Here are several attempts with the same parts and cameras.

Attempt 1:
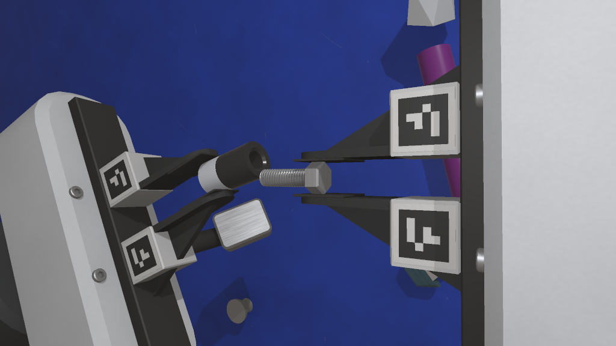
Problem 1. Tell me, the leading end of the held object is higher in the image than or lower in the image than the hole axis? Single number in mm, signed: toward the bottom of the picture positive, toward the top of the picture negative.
+6.9
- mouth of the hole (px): [257, 159]
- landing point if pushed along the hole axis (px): [257, 180]
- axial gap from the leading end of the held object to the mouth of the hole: 3.3 mm

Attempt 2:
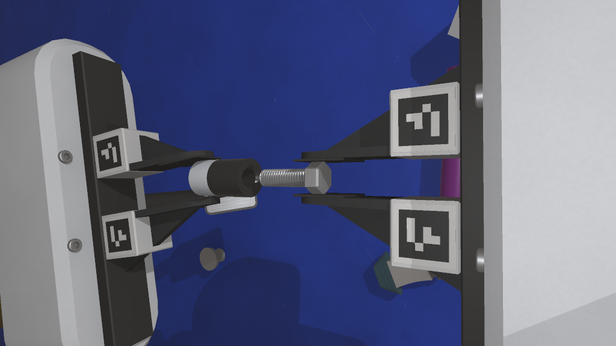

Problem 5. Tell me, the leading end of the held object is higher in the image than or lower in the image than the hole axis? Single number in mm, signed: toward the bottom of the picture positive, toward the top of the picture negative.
0.0
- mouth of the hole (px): [250, 177]
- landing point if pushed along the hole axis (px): [250, 177]
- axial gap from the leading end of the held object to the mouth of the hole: 6.0 mm

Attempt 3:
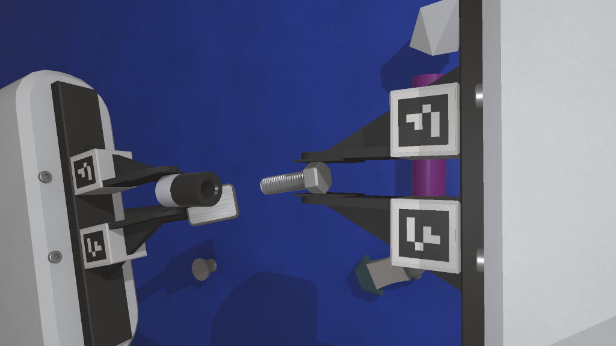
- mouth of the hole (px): [209, 189]
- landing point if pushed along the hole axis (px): [206, 189]
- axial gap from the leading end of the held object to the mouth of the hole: 29.0 mm

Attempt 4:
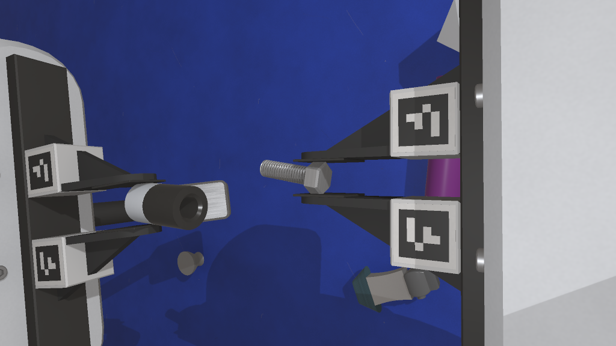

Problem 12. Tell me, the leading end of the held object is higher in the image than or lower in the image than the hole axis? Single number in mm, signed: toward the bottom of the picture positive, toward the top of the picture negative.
-14.5
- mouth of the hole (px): [191, 207]
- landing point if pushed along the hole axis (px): [238, 167]
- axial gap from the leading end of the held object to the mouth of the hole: 11.8 mm

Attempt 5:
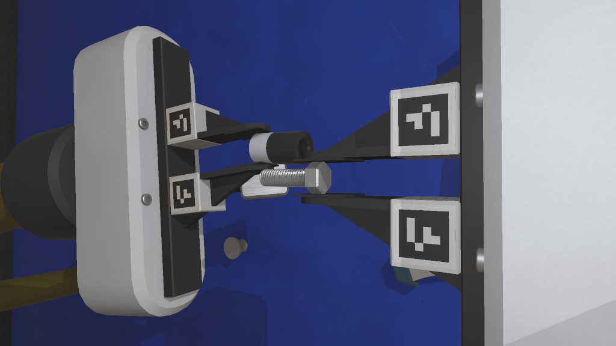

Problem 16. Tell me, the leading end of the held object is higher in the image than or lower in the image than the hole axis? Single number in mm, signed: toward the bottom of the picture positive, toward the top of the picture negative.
+11.2
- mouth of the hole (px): [304, 147]
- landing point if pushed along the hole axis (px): [259, 177]
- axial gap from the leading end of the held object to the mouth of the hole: 2.4 mm

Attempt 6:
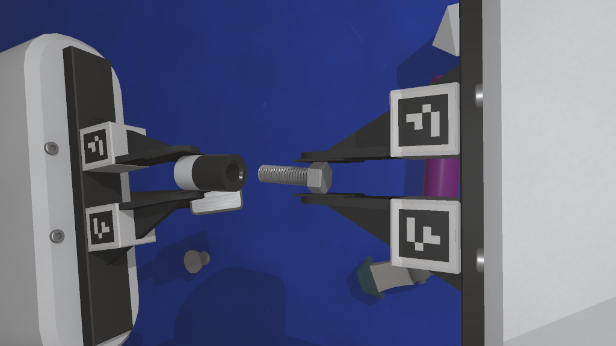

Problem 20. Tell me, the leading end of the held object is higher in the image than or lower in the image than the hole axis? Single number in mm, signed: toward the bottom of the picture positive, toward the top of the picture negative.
+0.1
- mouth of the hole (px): [234, 172]
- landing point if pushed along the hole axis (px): [232, 173]
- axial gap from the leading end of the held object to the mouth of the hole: 13.3 mm

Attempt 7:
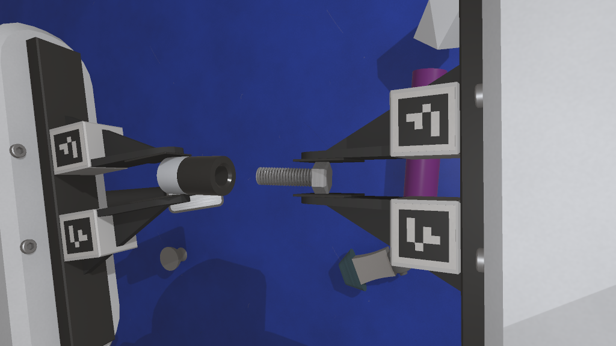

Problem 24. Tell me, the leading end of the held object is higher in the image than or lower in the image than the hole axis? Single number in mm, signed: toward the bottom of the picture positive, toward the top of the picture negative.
-0.1
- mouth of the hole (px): [223, 175]
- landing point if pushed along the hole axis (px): [226, 175]
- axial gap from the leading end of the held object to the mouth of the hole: 13.3 mm

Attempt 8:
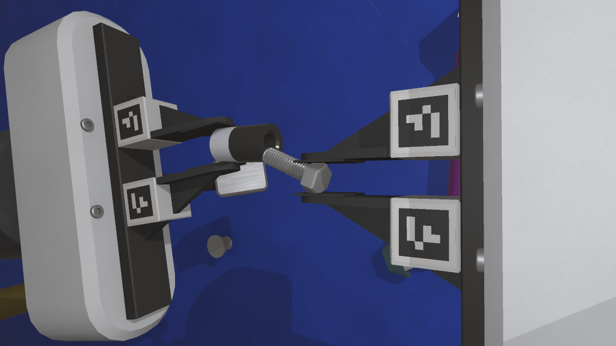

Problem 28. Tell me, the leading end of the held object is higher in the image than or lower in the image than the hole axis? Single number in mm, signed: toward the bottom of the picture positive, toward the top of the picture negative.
+4.4
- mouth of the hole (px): [271, 142]
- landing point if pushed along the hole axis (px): [263, 155]
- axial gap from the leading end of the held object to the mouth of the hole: 2.0 mm
